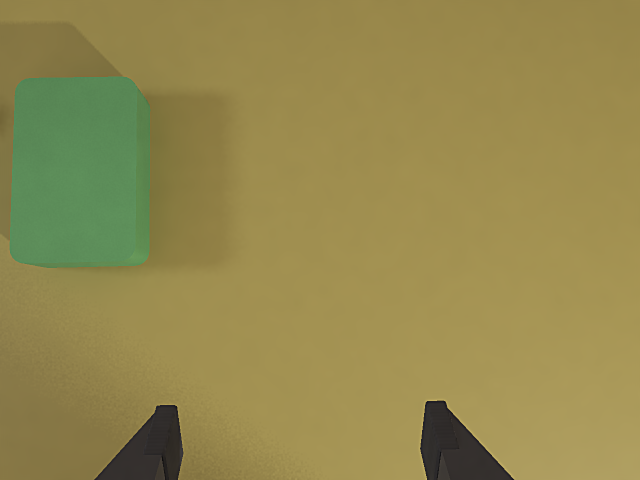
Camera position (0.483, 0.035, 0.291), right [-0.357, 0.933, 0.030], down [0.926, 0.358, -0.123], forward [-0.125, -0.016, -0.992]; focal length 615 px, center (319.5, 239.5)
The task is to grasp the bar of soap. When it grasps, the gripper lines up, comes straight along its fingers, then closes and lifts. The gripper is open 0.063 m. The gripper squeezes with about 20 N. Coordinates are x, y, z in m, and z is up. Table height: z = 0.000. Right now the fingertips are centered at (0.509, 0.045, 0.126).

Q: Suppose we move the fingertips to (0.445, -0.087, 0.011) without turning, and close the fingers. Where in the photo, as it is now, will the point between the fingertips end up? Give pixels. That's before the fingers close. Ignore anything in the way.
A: (85, 144)

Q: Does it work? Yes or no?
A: Yes
